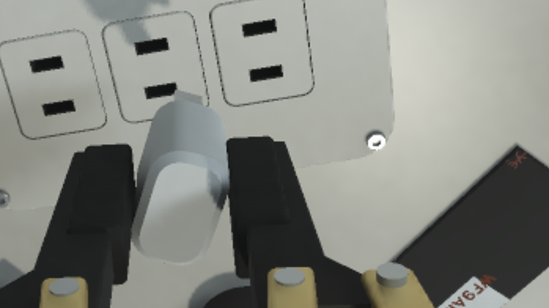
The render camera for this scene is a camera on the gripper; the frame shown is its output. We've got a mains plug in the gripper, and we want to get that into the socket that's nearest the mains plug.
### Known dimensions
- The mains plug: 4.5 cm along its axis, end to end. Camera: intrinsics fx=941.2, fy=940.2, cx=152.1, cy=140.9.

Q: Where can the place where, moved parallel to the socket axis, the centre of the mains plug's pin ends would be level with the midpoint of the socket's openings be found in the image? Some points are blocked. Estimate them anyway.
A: [179, 70]
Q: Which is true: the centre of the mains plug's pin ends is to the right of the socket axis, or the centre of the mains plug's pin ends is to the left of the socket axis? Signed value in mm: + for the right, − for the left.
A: 6
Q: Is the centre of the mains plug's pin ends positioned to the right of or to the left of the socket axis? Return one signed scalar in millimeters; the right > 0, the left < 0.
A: 6
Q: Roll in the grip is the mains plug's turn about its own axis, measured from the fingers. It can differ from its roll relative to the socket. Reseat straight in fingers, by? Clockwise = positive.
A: -19°
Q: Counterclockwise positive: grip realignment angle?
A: +19°
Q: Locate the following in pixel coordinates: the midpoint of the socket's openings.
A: [156, 68]
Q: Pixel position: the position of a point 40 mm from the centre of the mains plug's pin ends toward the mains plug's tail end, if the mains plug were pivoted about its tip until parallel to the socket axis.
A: [182, 220]
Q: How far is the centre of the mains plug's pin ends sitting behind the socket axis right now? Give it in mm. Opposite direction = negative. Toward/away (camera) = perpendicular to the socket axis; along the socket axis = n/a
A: 1
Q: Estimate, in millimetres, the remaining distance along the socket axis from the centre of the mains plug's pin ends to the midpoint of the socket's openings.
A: 25 mm
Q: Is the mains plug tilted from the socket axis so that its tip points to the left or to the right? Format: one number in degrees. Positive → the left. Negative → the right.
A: -1
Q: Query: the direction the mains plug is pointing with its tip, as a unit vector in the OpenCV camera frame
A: [0.03, -0.41, 0.91]
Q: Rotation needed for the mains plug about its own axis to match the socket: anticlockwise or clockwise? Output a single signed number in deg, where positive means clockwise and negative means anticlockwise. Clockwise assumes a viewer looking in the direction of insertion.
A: -26
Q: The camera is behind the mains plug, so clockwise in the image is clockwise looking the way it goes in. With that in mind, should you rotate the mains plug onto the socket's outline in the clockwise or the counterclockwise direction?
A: Rotate it in the counterclockwise direction.
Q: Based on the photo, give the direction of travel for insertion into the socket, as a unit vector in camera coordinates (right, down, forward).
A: [0.01, -0.51, 0.86]
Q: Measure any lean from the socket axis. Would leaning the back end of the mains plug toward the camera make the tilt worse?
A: Yes
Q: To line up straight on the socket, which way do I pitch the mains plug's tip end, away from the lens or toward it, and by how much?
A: Toward the lens, 6°
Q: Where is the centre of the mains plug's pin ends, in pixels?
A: [180, 119]
